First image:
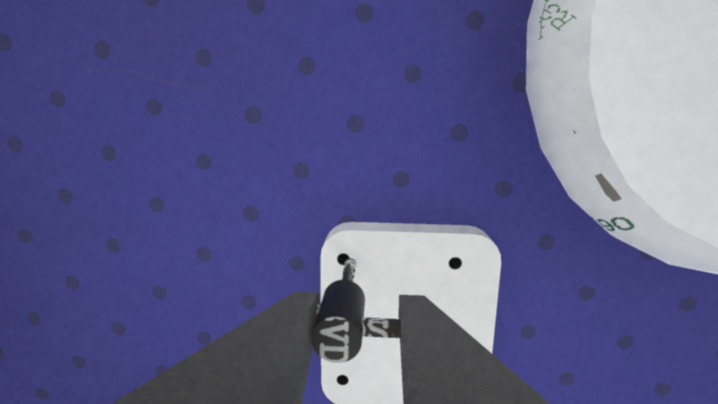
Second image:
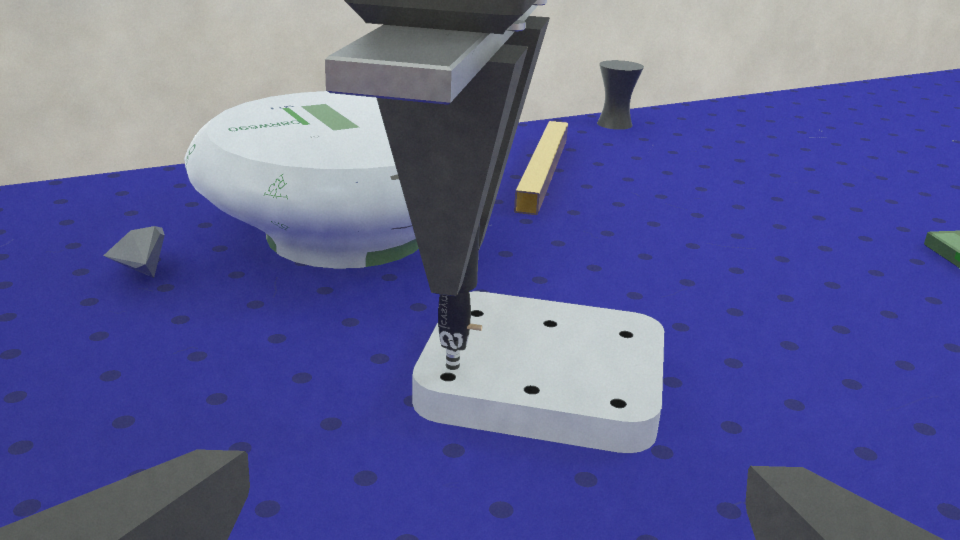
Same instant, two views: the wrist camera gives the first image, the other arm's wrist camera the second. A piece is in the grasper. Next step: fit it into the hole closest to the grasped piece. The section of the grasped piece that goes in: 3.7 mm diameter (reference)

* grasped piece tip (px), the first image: (350, 263)
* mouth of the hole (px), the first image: (343, 259)
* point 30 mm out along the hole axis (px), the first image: (333, 302)
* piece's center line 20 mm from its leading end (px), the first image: (345, 291)
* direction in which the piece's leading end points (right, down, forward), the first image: [0.07, -0.23, 0.97]
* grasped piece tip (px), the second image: (452, 366)
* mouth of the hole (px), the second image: (448, 376)
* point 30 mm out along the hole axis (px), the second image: (450, 274)
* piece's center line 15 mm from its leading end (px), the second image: (454, 316)
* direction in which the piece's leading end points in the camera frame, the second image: [-0.04, 0.89, 0.45]
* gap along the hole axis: 1.8 mm
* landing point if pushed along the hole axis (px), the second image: (452, 372)
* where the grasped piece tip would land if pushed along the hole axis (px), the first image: (351, 261)

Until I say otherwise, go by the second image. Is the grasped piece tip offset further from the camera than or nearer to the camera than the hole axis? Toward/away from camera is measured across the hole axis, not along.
further

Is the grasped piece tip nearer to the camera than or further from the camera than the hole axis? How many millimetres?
2.2 mm further

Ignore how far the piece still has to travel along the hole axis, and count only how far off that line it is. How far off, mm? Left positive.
-1.1 mm

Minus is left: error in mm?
1.1 mm
